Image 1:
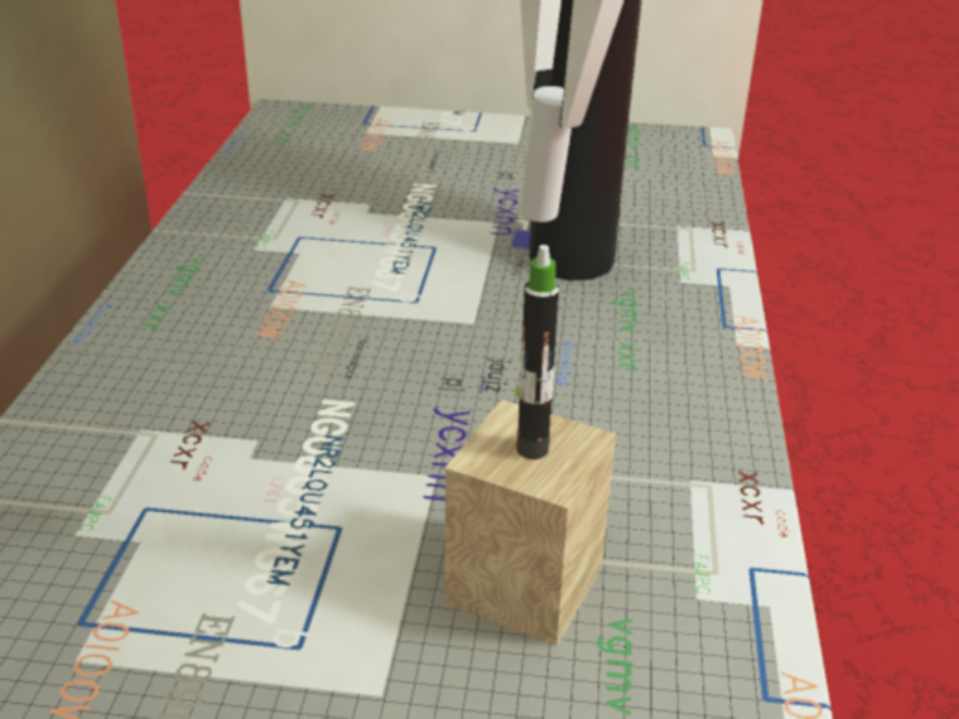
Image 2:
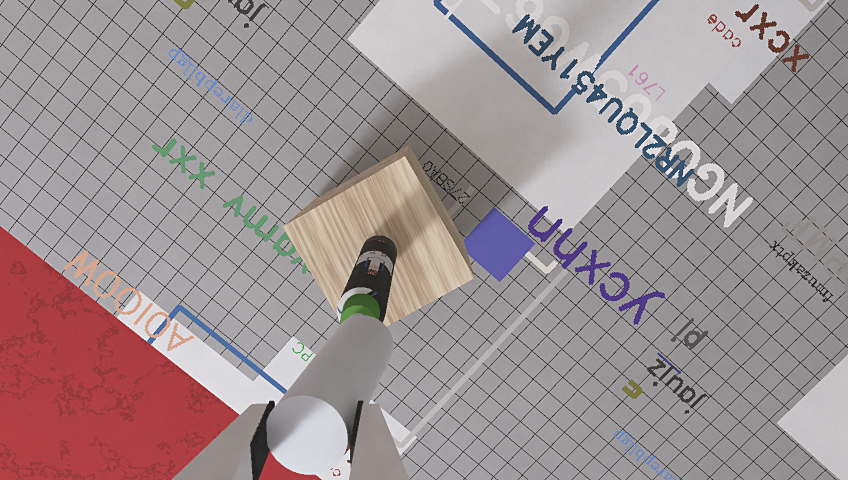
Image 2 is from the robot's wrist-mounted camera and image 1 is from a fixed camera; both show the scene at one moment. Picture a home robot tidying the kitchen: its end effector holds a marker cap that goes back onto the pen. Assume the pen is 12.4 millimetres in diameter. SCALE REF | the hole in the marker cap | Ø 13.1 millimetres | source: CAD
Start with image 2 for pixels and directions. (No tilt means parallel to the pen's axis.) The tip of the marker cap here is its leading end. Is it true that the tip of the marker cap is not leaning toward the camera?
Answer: No
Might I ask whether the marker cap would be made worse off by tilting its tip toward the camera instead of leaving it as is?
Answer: Yes
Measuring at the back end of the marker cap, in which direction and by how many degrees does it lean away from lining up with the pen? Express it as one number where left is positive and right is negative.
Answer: +6.9°
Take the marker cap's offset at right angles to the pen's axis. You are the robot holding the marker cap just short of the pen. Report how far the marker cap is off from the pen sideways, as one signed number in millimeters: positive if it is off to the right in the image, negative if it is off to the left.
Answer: +3.3 mm
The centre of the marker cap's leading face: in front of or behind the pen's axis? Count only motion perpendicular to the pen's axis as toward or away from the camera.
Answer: In front
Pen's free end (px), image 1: (543, 247)
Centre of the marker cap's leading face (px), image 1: (538, 211)
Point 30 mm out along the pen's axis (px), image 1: (547, 185)
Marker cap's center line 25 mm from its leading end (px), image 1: (545, 161)
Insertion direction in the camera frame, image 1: [-0.02, 0.83, 0.55]
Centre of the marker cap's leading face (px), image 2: (363, 344)
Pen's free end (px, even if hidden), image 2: (355, 330)
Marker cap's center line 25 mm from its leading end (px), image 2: (341, 378)
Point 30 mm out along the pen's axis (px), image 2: (344, 367)
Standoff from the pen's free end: 16.3 mm
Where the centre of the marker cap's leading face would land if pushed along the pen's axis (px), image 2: (368, 326)
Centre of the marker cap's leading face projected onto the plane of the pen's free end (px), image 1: (536, 244)
